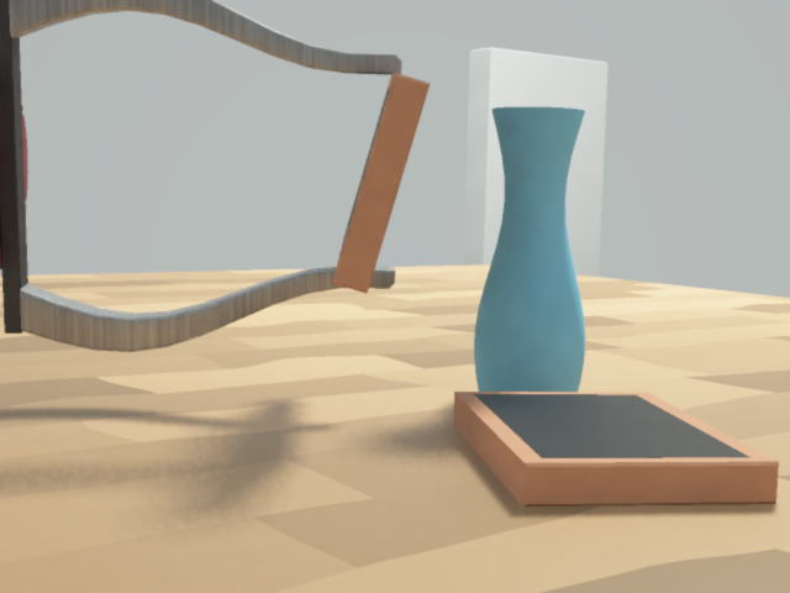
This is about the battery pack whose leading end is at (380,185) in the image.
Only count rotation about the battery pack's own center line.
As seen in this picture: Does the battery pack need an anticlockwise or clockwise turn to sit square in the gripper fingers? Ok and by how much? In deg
anticlockwise, 15 degrees
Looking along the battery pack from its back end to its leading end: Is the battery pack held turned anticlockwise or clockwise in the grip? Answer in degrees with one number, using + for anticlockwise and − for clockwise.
+15
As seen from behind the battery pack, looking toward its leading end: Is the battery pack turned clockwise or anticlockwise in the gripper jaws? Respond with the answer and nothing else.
anticlockwise
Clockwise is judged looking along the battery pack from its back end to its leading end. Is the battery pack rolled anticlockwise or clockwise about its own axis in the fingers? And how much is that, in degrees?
anticlockwise, 15 degrees
